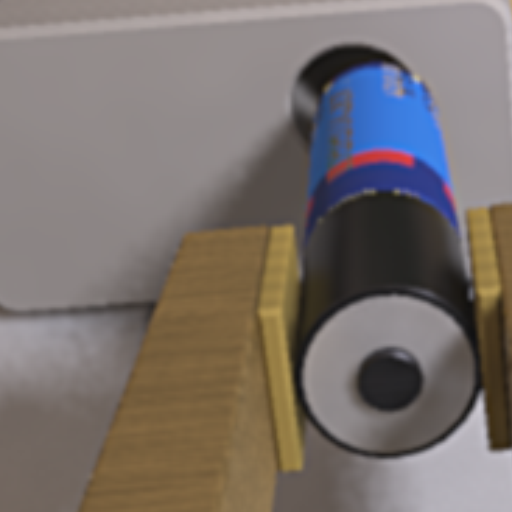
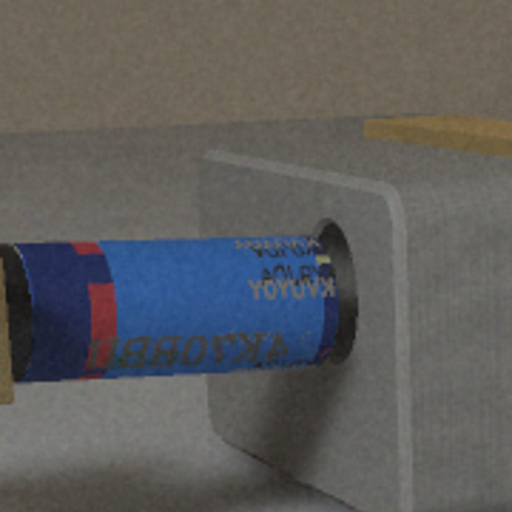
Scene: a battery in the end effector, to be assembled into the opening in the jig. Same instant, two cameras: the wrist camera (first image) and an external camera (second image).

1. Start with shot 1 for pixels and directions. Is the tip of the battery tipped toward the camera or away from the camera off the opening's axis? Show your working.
Tip at (376, 121)
50 mm back along its center line: (385, 296)
If it were straight, that would be at (355, 320)
The difference has a component of 27.0 px toward the camera
At about 8.24 px/mm, that's 27.0 / 8.24 = 3.3 mm
Its tail end leans asin(3.3 / 50) = 4° that way, so its tip points away from the camera
Answer: Away

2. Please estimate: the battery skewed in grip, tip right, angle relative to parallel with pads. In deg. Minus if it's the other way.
-2
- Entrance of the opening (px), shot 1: (353, 107)
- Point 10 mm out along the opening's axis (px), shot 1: (348, 136)
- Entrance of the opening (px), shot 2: (331, 291)
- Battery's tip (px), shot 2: (312, 302)
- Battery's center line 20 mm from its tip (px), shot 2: (177, 307)
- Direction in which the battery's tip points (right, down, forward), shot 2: [0.90, -0.09, 0.42]
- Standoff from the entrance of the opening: 4.1 mm
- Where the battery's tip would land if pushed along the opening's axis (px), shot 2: (340, 299)
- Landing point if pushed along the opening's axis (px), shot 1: (377, 110)

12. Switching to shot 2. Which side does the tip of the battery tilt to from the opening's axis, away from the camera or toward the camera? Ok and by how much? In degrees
4° away
